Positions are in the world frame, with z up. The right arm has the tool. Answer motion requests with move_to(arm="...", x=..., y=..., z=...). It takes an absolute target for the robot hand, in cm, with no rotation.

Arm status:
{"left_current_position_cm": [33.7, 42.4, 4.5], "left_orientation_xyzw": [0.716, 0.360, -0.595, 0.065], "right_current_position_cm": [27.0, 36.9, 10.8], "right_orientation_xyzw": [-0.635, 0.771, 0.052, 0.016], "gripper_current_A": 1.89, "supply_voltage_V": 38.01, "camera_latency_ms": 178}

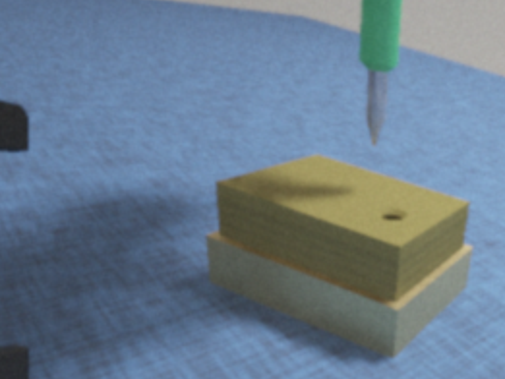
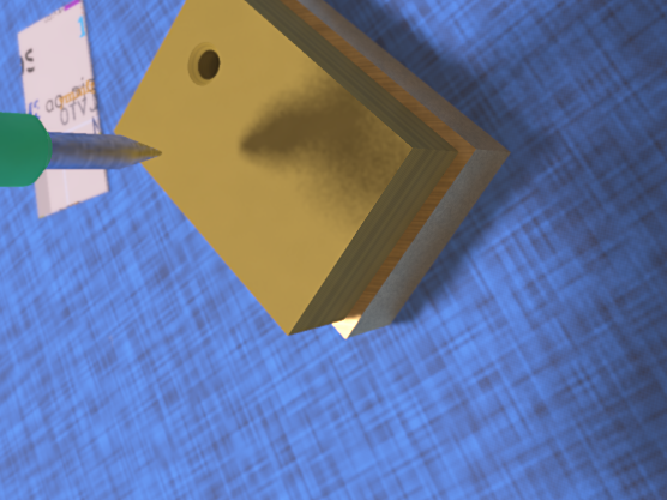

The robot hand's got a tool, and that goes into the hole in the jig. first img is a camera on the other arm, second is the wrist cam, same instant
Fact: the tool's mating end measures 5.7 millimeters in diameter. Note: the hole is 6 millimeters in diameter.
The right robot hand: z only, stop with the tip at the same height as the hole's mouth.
move_to(arm="right", x=27.0, y=36.9, z=9.4)
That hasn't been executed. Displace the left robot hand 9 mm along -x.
move_to(arm="left", x=32.8, y=42.4, z=4.5)
